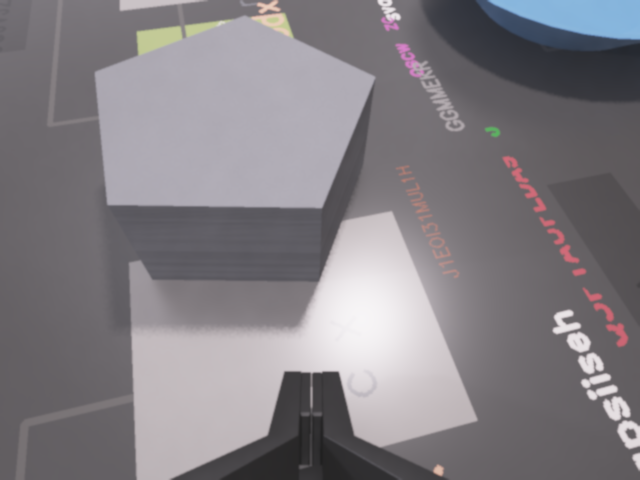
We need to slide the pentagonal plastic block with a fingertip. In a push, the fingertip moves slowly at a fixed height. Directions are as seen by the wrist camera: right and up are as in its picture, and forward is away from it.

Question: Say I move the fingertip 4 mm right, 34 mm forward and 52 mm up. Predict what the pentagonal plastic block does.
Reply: It slides, and turns counterclockwise by about 20° (seen from above).
